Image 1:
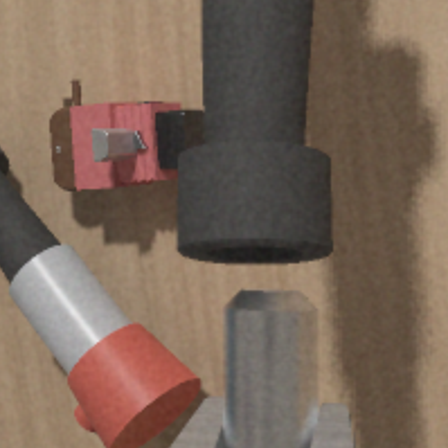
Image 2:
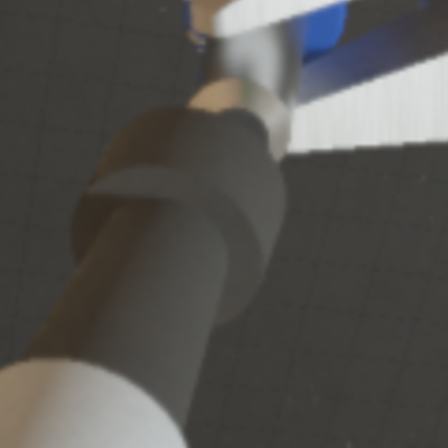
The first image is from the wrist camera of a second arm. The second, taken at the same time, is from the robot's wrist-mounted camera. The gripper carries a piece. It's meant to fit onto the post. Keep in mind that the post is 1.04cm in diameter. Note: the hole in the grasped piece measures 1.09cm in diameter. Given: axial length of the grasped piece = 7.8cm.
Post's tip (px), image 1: (271,290)
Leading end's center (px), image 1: (254,254)
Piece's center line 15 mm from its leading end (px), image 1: (254,125)
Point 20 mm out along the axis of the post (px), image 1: (276,107)
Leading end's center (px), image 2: (194,186)
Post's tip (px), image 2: (235,137)
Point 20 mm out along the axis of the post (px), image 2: (214,242)
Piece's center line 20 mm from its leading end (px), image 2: (138,312)
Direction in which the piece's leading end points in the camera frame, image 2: [0.12, -0.49, 0.86]
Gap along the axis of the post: 3.9 mm
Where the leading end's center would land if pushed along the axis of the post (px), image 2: (198,167)
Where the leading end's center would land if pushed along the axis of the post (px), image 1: (254,288)
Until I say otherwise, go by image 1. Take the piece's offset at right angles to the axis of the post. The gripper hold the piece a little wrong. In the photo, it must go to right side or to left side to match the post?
Right side
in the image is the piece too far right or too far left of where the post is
too far left
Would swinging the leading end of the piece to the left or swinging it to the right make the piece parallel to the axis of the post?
Left
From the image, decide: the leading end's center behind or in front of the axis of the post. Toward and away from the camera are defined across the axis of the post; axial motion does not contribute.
Behind
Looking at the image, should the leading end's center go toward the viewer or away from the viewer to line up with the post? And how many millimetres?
4.6 mm toward
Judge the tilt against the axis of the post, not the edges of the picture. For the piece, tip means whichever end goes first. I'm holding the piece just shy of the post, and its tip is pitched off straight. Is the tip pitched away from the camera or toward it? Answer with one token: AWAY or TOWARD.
TOWARD
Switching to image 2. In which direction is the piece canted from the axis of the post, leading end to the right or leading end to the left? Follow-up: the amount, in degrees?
6° right
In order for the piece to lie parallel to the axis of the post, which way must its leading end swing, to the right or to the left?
Left
